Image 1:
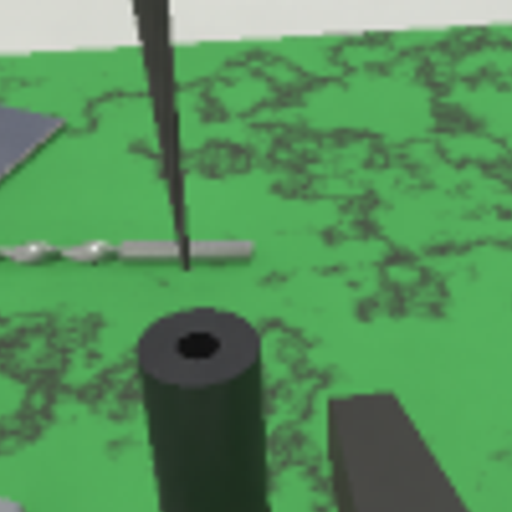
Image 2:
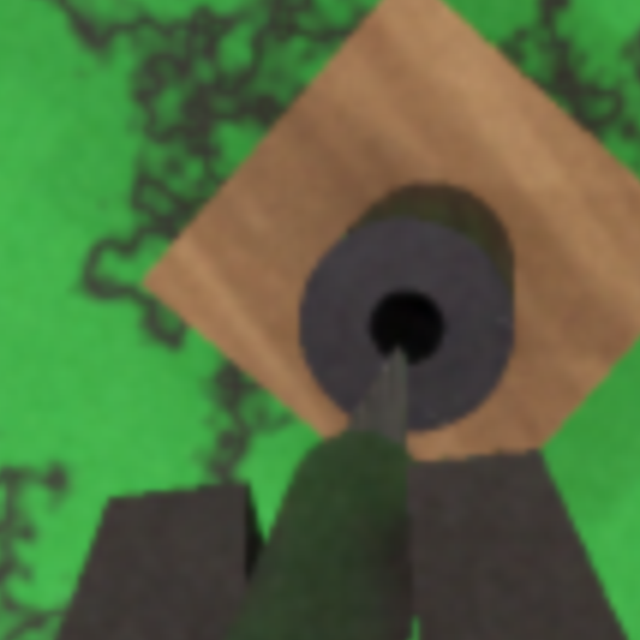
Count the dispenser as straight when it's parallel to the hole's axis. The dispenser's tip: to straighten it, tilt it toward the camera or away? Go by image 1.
Away, by 2°.
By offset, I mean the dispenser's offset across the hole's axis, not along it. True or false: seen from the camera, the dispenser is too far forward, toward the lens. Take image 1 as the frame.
False
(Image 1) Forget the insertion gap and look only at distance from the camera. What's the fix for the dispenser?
Move it toward the camera.
